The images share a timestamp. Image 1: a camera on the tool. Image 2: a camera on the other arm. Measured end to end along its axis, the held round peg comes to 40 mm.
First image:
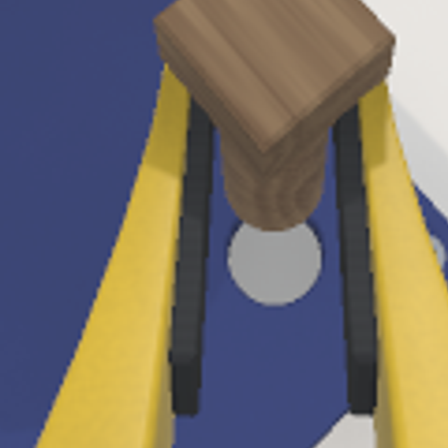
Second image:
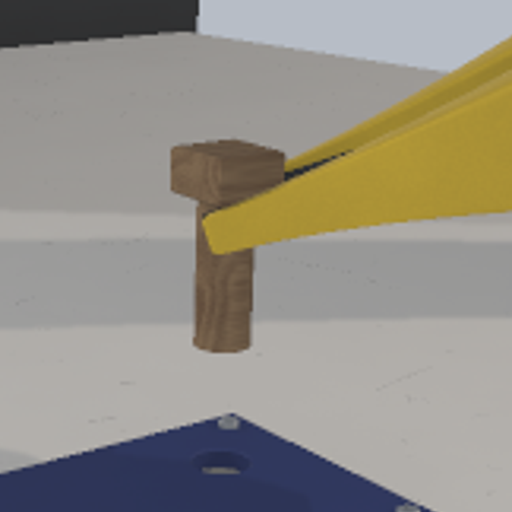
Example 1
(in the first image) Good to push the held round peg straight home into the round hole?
Yes. It's lined up and straight, so guide it straight in.
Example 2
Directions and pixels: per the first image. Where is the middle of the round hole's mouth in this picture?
(274, 250)
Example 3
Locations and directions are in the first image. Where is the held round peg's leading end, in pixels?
(273, 178)
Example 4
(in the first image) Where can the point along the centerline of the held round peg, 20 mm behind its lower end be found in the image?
(273, 110)
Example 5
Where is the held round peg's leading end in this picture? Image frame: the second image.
(222, 343)
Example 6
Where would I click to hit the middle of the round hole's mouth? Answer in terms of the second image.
(220, 460)
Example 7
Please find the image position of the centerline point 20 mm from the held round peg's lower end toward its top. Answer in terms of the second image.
(225, 248)
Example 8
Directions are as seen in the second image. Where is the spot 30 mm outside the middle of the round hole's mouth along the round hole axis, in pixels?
(224, 325)
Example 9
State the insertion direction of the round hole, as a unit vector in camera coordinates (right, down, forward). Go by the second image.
[-0.02, 0.93, 0.38]
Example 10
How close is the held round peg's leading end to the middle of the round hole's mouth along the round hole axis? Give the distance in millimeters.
26 mm
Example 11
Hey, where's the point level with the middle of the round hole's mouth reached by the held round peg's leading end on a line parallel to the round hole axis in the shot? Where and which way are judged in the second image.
(218, 461)
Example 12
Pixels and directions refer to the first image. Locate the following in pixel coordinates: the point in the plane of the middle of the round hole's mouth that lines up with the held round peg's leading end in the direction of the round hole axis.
(273, 247)
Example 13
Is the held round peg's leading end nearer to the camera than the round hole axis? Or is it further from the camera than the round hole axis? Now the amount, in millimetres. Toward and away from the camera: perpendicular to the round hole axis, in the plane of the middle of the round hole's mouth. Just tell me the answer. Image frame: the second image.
0 mm
